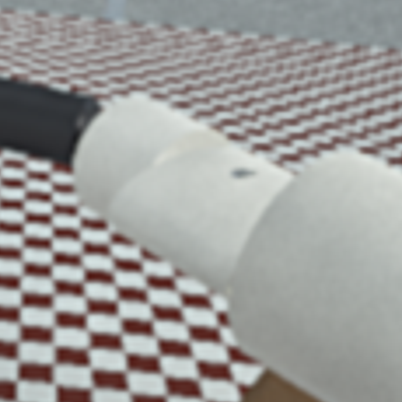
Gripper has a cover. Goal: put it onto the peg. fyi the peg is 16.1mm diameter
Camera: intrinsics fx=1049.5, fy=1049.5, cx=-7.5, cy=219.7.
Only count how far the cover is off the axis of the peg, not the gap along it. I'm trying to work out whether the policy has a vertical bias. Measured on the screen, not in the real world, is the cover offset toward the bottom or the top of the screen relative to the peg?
Bottom

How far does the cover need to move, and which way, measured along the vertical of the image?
3.2 mm toward the top

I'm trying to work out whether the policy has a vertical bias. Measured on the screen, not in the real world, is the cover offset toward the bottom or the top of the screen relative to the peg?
Bottom

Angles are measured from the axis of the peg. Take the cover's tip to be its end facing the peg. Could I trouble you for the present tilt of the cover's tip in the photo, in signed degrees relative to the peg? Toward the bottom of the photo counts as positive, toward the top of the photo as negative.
-11°

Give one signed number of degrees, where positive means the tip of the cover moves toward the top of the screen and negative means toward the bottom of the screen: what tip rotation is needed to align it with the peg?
-11

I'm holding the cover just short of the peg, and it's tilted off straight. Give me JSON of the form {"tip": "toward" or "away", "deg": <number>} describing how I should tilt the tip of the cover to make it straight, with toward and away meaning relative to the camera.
{"tip": "toward", "deg": 30}

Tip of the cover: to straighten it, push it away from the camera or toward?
Toward

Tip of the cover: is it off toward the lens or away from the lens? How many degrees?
Away from the lens, 30°
